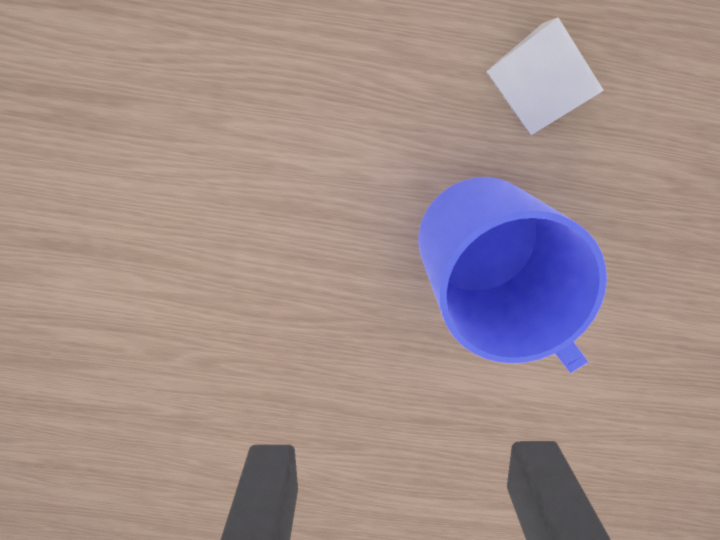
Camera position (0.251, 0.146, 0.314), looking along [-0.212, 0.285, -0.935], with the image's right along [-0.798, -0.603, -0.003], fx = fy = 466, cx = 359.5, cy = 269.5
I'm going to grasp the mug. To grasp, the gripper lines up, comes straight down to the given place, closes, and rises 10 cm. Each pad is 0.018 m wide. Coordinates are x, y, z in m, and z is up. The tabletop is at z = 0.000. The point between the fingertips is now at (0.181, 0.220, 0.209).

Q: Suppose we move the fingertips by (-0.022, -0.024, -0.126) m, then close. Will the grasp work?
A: Yes

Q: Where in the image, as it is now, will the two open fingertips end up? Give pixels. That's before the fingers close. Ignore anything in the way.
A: (386, 283) and (501, 281)

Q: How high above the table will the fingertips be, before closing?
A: 0.083 m

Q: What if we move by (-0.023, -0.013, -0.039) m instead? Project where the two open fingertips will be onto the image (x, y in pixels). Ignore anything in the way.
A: (381, 396) and (548, 394)
